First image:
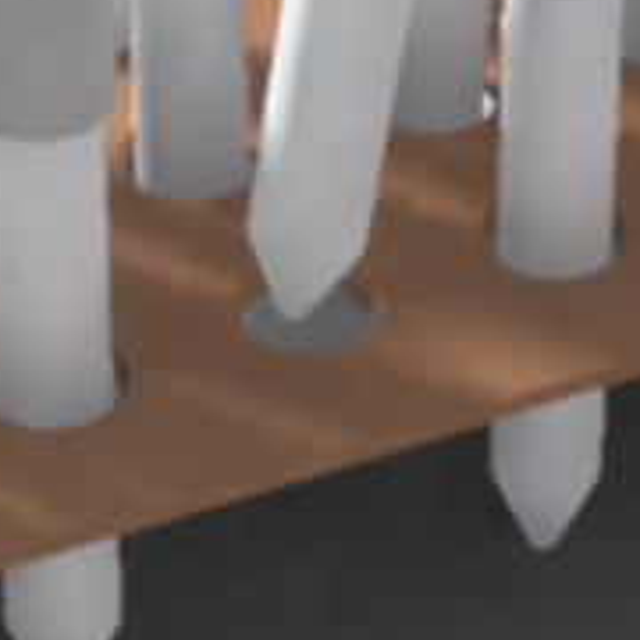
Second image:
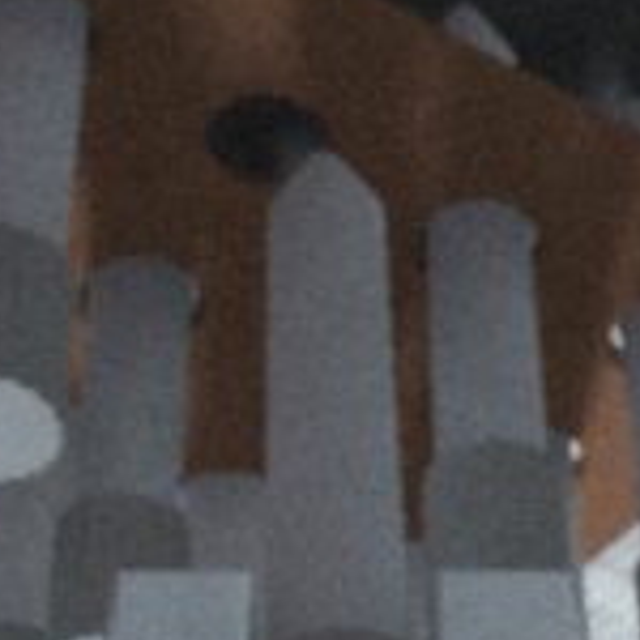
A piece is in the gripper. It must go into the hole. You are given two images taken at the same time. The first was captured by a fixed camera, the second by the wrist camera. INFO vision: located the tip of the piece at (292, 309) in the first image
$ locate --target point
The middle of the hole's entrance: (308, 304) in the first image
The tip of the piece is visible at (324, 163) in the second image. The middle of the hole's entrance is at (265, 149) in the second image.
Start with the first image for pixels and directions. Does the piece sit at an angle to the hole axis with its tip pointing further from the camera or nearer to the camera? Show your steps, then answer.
If it were straight, the piece would be seen about 52° from end-on
It's seen about 47° from end-on
Its rear end leans 52 - 47 = 5° nearer to the camera, so its tip points further from the camera
Answer: further
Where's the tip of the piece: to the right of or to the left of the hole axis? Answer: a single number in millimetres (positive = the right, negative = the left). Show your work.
Tip at (292, 309), hole at (308, 304)
Gap along the axis ≈ 3.6 mm
Pushed straight in, it lands at (292, 344)
Its miss has a component of 15.7 px to the left
Scale that way ≈ 12.27 px/mm
Offset = 15.7 / 12.27 = 1.3 mm
Answer: -1.3
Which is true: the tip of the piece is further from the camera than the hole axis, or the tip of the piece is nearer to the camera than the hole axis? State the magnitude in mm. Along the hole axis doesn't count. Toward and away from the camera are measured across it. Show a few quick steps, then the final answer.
The first image: tip at (292, 309), hole at (308, 304)
The second image: tip at (324, 163), hole at (265, 149)
Let g be the gap along the axis, d the offset away from the first image's camera, and s the offset to the right in the first image
s ≈ -1.3 mm
In the first image it looks -0.4 mm out along the axis: 0.79 g + 0.61 d = -0.4
In the second image it looks 5.0 mm across the axis (right is positive): -0.83 d - 0.56 s = 5.0
Solving: g = 3.5 mm, d = -5.1 mm
Answer: 5.1 mm nearer
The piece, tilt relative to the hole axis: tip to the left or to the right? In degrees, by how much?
8° left
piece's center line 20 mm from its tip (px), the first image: (326, 124)
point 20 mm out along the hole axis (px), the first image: (308, 104)
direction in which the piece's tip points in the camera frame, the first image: [-0.18, 0.66, 0.73]
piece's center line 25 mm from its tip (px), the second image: (329, 343)
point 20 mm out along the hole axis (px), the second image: (261, 317)
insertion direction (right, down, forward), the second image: [-0.01, -0.80, 0.60]
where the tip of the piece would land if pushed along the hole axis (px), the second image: (324, 134)
